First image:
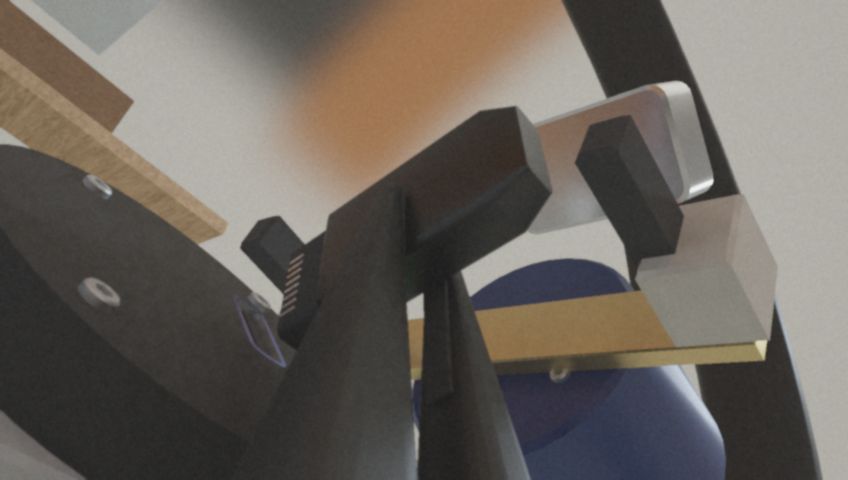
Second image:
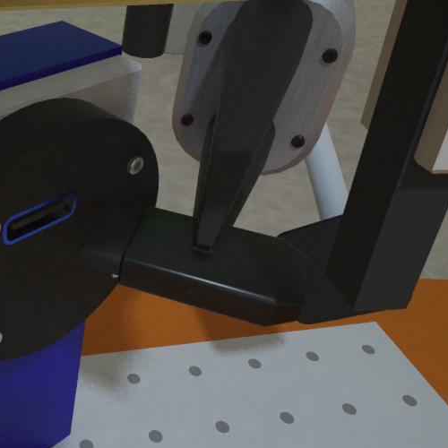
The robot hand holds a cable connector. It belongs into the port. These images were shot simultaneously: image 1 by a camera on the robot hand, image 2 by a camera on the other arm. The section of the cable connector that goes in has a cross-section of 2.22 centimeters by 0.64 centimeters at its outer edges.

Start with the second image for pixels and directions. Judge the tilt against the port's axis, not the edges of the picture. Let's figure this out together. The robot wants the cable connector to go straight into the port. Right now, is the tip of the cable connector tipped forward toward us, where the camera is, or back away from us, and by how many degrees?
Forward toward us, 20 degrees.
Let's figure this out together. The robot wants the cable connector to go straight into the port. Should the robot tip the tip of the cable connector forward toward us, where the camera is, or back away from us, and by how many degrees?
Back away from us, 20 degrees.
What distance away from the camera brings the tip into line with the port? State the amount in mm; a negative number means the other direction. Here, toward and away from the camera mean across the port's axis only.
-7.9
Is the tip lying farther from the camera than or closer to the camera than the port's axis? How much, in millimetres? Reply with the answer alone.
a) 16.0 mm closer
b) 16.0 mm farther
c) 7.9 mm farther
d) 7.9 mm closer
c
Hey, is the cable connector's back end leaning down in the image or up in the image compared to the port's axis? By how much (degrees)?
21° up
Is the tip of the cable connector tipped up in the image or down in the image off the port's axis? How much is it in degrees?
21° down
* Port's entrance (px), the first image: (257, 329)
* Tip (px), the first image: (296, 300)
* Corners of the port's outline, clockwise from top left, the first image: (234, 296), (259, 313), (283, 366), (255, 347)
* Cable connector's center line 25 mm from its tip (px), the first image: (402, 231)
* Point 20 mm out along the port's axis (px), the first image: (327, 251)
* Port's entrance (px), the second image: (41, 217)
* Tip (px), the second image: (92, 232)
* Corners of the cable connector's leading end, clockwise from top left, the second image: (107, 200), (104, 219), (77, 266), (79, 247)
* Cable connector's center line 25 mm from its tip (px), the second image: (188, 258)
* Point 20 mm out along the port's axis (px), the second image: (93, 257)
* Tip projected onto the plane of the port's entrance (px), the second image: (66, 213)
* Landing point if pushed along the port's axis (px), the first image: (256, 343)
